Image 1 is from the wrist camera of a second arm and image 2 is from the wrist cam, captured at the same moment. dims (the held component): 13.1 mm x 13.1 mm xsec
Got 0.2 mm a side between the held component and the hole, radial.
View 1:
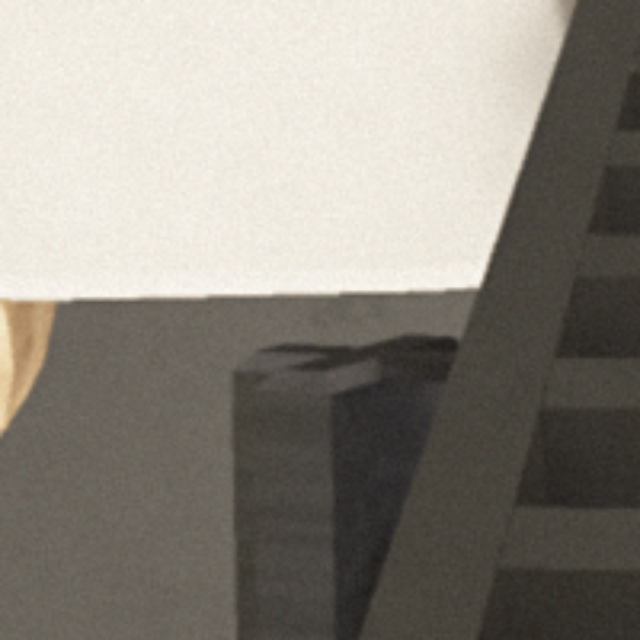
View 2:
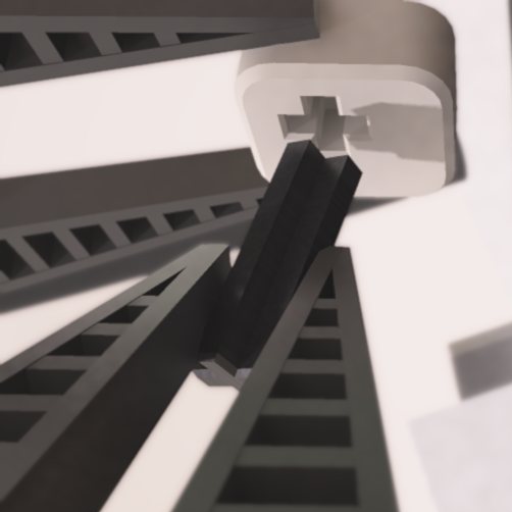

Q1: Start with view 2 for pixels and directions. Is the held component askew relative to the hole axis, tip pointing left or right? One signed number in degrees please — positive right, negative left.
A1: 11.7
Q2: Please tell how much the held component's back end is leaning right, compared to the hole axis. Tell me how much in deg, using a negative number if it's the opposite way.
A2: -11.7
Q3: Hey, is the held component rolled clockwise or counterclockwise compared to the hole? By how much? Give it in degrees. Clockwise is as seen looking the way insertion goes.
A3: 25.7 deg counterclockwise
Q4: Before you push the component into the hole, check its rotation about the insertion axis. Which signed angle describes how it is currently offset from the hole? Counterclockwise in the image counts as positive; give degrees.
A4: +25.7°
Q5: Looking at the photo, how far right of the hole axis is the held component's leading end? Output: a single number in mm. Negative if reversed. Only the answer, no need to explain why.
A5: 0
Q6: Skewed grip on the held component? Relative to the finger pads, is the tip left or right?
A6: Right
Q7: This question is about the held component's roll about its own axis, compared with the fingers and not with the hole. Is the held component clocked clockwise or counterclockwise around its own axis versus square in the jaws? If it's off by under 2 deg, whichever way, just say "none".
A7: Counterclockwise
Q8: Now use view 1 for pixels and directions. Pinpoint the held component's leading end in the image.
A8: [368, 352]
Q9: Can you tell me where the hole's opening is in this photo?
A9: [355, 204]
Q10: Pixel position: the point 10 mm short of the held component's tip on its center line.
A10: [371, 554]
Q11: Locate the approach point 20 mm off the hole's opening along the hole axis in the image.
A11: [373, 586]
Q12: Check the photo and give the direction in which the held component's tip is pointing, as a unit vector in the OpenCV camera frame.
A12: [-0.02, -1.00, -0.01]
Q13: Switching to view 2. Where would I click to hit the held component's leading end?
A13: [323, 164]
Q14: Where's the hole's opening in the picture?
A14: [326, 128]
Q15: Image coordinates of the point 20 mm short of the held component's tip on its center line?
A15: [280, 267]
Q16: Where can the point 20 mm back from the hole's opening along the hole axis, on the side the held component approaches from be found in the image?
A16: [312, 228]
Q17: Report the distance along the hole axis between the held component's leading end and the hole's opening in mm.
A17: 8 mm
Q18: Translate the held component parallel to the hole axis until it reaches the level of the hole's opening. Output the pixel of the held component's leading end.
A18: [329, 127]
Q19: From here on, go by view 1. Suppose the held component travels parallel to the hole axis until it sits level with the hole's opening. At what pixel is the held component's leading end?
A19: [360, 201]
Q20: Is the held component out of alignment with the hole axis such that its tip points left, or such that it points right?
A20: Right
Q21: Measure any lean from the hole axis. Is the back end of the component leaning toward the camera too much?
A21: Yes
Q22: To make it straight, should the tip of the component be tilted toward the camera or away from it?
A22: The tip should be tilted 11.9° toward the camera.
